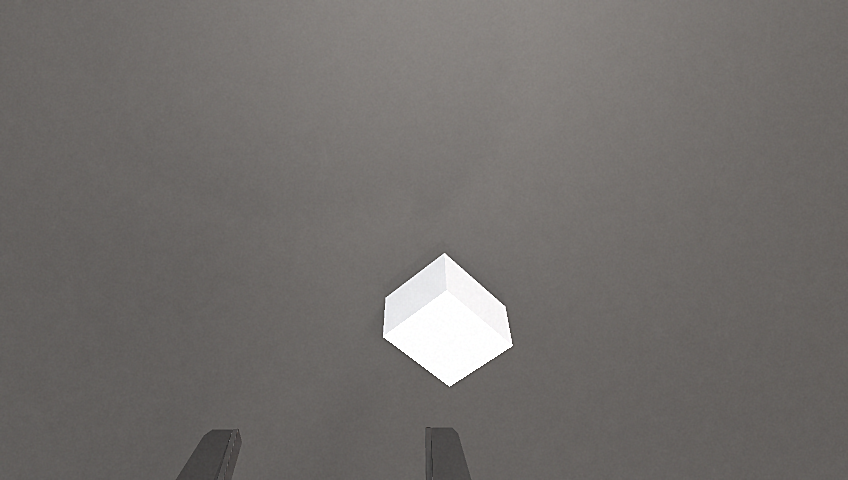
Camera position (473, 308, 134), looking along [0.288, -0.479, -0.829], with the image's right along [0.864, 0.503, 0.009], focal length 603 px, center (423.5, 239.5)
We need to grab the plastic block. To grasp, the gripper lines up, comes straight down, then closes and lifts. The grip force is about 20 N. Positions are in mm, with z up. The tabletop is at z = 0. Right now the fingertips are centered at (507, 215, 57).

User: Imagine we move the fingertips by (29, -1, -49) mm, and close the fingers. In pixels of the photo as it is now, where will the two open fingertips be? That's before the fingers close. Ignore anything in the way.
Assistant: (381, 322) and (511, 321)

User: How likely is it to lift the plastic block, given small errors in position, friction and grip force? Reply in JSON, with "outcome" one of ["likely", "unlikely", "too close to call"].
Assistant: {"outcome": "likely"}

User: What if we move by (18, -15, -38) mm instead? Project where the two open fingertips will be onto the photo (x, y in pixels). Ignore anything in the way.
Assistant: (318, 371) and (452, 370)
